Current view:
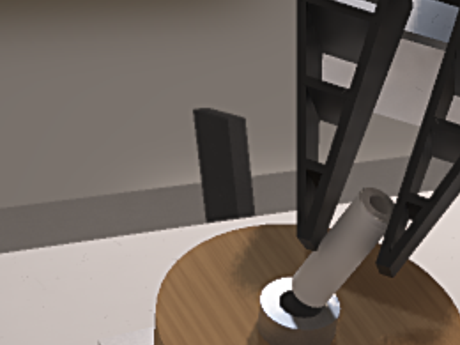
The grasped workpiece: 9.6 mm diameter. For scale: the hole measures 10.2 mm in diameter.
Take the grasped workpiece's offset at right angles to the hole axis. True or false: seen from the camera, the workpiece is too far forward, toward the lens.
False

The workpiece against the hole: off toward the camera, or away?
away

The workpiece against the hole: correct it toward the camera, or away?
toward the camera

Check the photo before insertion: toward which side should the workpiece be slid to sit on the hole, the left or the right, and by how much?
The left, 1 mm

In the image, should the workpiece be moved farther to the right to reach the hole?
No

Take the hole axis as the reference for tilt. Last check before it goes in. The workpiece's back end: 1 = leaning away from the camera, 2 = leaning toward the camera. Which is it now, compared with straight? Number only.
2

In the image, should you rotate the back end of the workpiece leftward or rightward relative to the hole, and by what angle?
Leftward, 21°
